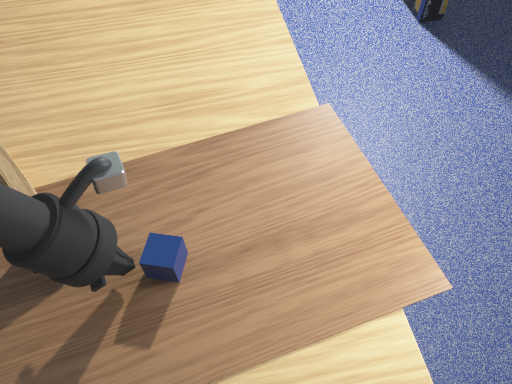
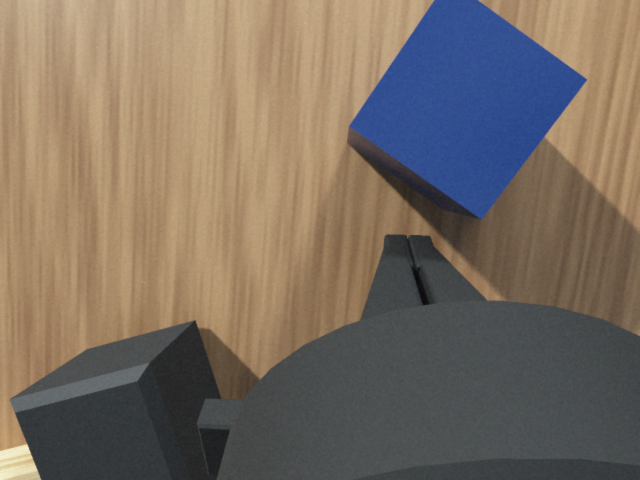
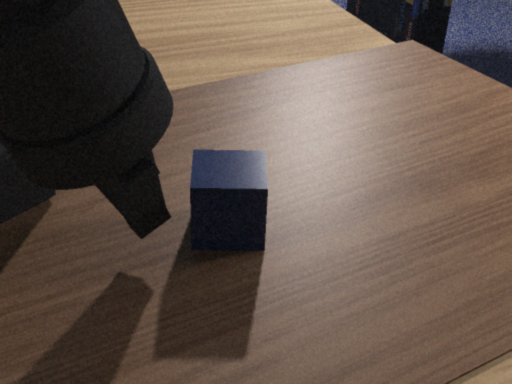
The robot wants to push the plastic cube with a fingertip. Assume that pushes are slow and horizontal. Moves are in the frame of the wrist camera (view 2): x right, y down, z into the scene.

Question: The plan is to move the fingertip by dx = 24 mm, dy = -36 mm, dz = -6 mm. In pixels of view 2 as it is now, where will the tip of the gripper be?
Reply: (492, 138)

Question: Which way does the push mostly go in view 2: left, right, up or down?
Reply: up

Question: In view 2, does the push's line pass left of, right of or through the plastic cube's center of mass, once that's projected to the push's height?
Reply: Right of it

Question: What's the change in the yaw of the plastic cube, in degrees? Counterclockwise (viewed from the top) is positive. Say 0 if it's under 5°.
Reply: 51
